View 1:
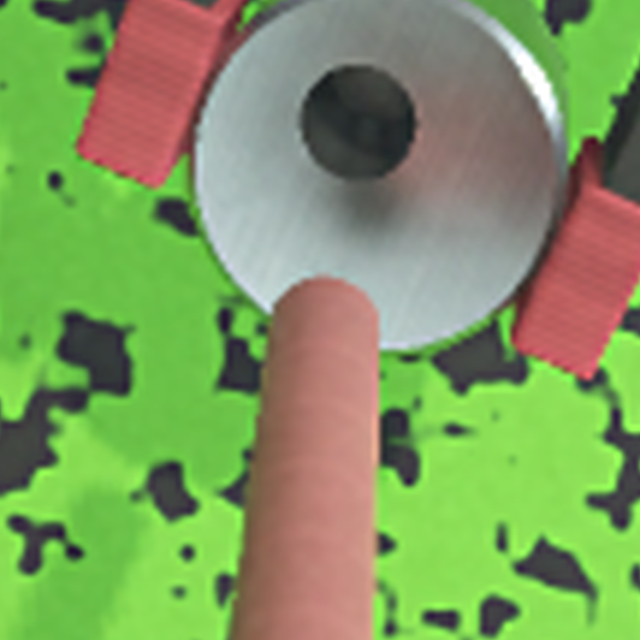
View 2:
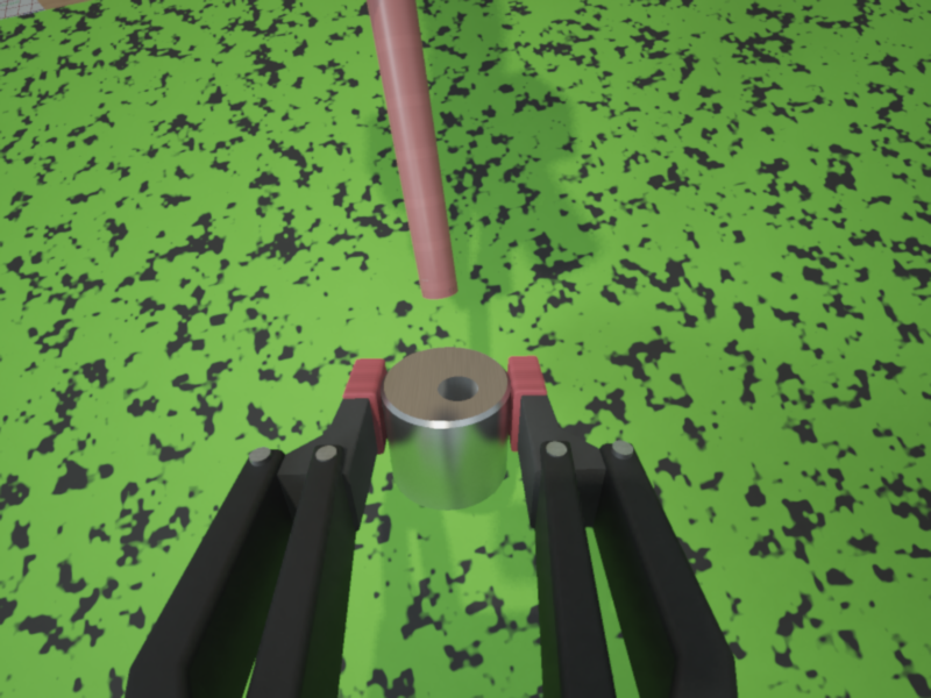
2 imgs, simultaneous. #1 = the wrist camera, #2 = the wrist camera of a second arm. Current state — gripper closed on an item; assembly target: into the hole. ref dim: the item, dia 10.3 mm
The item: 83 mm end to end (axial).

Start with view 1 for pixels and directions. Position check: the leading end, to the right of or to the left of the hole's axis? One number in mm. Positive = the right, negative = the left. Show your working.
Leading end at [324, 328], hole at [358, 123]
Gap along the axis ≈ 23.8 mm
Pushed straight in, it lands at [348, 261]
Its miss has a component of 11.8 px to the left
Scale that way ≈ 9.97 px/mm
Offset = 11.8 / 9.97 = 1.2 mm
So: -1.2
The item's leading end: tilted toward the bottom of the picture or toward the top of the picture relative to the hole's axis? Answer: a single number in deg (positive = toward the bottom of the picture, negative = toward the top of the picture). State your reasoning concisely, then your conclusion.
Leading end at [324, 328]
50 mm back along its center line: [302, 613]
If it were straight, that would be at [252, 528]
The difference has a component of 86.7 px toward the bottom of the picture
At about 12.91 px/mm, that's 86.7 / 12.91 = 6.7 mm
Its rear end leans asin(6.7 / 50) = 8° that way, so its leading end points toward the top of the picture
So: -8
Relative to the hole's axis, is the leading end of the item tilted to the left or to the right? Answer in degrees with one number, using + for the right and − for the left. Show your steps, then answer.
Leading end at [324, 328]
50 mm back along its center line: [302, 613]
If it were straight, that would be at [252, 528]
The difference has a component of 47.2 px to the right
At about 13.9 px/mm, that's 47.2 / 13.9 = 3.4 mm
Its rear end leans asin(3.4 / 50) = 4° that way, so its leading end points to the left
So: -4
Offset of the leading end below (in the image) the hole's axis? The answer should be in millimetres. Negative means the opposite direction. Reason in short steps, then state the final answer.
Leading end at [324, 328], hole at [358, 123]
Gap along the axis ≈ 23.8 mm
Pushed straight in, it lands at [348, 261]
Its miss has a component of 138.5 px toward the bottom of the picture
Scale that way ≈ 9.93 px/mm
Offset = 138.5 / 9.93 = 13.9 mm
So: 13.9
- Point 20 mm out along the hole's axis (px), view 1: [338, 167]
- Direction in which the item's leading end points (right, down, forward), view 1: [-0.01, -0.52, 0.85]
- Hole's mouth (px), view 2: [457, 388]
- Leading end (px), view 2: [440, 292]
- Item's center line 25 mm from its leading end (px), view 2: [424, 200]
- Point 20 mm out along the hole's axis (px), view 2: [456, 327]
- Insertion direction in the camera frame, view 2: [0.01, 0.84, 0.54]
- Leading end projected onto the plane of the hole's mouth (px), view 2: [443, 362]
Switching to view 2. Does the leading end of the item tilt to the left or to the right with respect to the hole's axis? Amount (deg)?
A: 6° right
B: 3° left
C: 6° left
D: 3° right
A
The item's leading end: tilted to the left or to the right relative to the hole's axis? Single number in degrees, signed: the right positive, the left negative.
6
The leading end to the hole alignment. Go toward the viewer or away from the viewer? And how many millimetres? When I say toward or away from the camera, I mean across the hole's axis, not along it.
13.4 mm toward
